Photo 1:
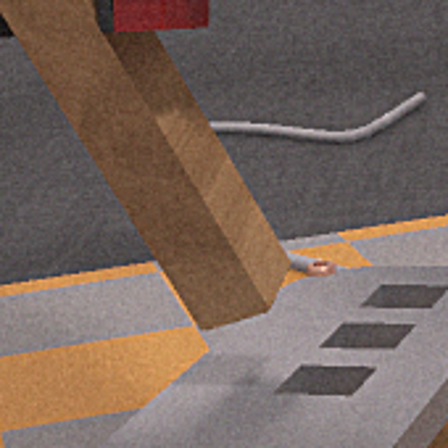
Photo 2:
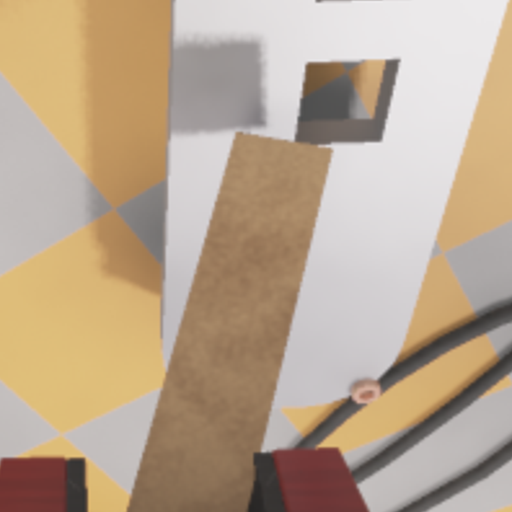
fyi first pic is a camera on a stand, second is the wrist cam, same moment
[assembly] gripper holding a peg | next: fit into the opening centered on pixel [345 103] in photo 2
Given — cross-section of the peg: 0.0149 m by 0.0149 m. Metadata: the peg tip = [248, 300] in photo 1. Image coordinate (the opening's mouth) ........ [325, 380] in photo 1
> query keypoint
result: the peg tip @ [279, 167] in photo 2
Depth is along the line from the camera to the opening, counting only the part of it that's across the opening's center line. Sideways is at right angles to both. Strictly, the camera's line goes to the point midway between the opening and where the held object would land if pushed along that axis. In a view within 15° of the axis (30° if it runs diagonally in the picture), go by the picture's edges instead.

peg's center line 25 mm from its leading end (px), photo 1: [181, 189]
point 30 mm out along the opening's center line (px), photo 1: [310, 221]
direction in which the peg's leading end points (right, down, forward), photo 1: [0.49, 0.76, 0.43]
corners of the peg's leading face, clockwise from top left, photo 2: [242, 132], [327, 147], [315, 201], [236, 186]
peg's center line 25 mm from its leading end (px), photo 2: [245, 300]
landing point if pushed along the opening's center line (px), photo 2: [266, 114]
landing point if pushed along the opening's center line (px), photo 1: [257, 380]
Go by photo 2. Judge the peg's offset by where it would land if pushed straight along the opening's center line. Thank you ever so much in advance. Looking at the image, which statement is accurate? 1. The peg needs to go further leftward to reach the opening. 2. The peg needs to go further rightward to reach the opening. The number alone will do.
2
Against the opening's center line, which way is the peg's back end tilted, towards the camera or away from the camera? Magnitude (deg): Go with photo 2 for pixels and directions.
9.7 deg away
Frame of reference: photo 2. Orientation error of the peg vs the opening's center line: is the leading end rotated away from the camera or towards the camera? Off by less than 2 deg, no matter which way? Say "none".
towards
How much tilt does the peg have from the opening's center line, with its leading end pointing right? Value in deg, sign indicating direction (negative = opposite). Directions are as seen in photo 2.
22.8
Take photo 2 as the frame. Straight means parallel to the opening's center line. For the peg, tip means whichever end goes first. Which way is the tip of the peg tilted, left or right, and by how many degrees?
Right, 22.8 degrees
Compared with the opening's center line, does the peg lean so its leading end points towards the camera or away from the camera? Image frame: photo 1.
away
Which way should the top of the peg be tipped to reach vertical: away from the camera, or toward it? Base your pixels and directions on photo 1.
away
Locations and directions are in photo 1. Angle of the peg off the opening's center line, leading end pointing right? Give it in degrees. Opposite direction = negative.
22.8
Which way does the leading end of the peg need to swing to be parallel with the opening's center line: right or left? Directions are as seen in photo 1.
left
